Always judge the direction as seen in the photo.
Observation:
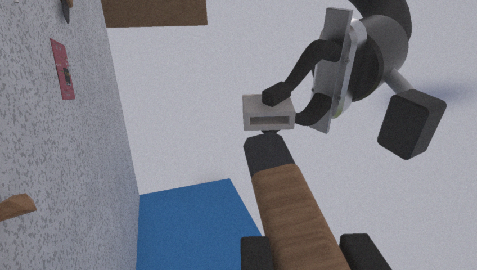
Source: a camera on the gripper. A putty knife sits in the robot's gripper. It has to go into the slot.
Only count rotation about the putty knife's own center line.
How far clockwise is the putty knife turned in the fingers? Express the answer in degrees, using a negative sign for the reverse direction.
-11.1
